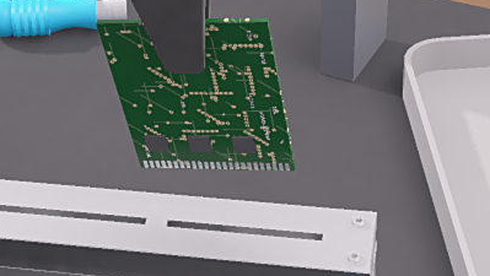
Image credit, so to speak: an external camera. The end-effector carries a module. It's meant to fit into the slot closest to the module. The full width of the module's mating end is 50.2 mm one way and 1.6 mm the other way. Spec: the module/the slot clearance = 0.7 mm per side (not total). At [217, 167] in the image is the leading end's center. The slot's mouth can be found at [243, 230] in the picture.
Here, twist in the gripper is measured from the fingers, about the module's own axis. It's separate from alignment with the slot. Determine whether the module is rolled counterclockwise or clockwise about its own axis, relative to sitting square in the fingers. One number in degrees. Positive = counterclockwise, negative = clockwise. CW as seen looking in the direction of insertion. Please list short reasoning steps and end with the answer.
Across its leading end, its midline runs from [143, 166] to [293, 169]
Square in the fingers, that would run from [143, 166] to [293, 169]
So it's rolled about 0°
Final answer: 0
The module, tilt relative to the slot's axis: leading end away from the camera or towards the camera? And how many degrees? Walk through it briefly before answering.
If it were straight, the module would be seen about 44° from end-on
It's seen about 40° from end-on
Its back end leans 44 - 40 = 4° towards the camera, so its leading end points away from the camera
Final answer: 4 deg away
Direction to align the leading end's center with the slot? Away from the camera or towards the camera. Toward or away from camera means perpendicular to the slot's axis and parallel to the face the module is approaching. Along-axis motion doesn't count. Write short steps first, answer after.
Leading end at [217, 167], slot at [243, 230]
Gap along the axis ≈ 24.4 mm
Pushed straight in, it lands at [220, 218]
Its miss has a component of 13.3 px away from the camera
Scale that way ≈ 2.27 px/mm
Offset = 13.3 / 2.27 = 5.9 mm
Final answer: towards
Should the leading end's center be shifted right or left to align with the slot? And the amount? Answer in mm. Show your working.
Leading end at [217, 167], slot at [243, 230]
Gap along the axis ≈ 24.4 mm
Pushed straight in, it lands at [220, 218]
Its miss has a component of 22.2 px left
Scale that way ≈ 3.04 px/mm
Offset = 22.2 / 3.04 = 7.3 mm
Final answer: 7.3 mm right
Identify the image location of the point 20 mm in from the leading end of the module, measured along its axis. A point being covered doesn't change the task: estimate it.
[207, 127]
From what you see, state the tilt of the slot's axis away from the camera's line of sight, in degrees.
41
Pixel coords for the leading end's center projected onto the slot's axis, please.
[241, 179]
